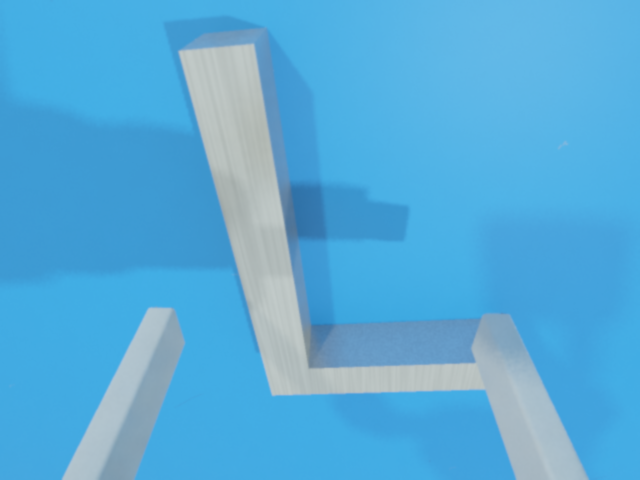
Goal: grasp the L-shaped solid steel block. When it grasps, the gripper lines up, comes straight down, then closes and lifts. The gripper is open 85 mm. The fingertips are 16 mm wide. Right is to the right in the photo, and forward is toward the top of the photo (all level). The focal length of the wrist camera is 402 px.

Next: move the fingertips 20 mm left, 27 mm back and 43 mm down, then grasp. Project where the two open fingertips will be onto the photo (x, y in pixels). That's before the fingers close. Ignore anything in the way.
[178, 287] and [381, 291]

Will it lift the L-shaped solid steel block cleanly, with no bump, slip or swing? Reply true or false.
true

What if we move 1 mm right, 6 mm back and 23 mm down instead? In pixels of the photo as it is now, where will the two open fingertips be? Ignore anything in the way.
[208, 284] and [455, 288]

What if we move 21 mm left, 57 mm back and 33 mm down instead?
[182, 352] and [374, 356]

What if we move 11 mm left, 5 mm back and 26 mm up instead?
[110, 414] and [454, 422]

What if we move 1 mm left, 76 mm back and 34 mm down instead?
[233, 378] and [414, 381]
